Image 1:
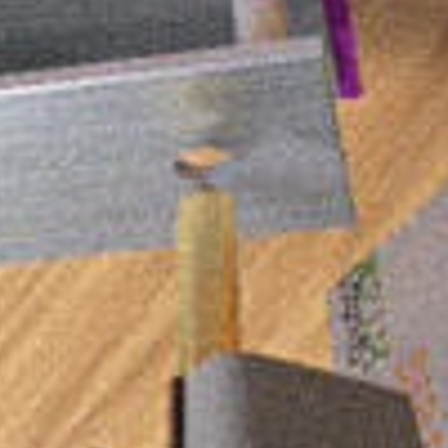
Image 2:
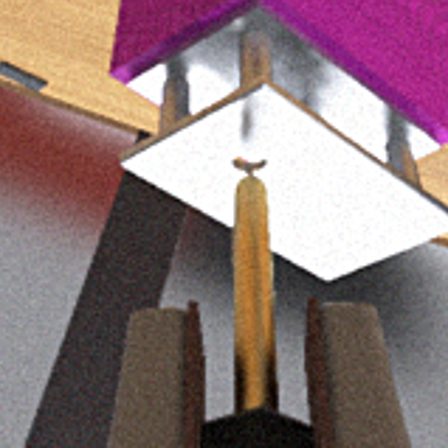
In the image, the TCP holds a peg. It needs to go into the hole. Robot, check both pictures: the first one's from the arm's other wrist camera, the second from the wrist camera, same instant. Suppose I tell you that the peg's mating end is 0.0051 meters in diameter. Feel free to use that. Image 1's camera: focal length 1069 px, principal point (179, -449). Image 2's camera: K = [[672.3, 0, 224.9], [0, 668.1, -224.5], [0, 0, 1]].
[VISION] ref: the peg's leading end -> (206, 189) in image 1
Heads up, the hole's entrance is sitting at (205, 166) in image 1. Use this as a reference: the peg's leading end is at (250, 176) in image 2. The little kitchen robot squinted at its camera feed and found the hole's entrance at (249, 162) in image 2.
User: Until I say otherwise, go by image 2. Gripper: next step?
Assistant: It's lined up and straight, so push it straight in.
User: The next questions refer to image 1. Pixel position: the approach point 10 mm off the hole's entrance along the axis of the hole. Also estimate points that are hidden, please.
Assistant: (208, 286)
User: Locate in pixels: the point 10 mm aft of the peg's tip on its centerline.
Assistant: (208, 312)
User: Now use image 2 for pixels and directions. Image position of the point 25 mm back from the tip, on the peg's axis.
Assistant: (256, 407)
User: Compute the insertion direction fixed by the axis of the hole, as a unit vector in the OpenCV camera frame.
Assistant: [-0.01, -0.51, 0.86]
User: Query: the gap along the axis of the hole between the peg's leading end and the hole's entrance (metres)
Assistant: 0.0020 m
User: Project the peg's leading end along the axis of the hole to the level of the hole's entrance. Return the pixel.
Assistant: (250, 162)
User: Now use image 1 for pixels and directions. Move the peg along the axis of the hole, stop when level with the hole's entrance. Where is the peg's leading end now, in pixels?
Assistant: (205, 167)
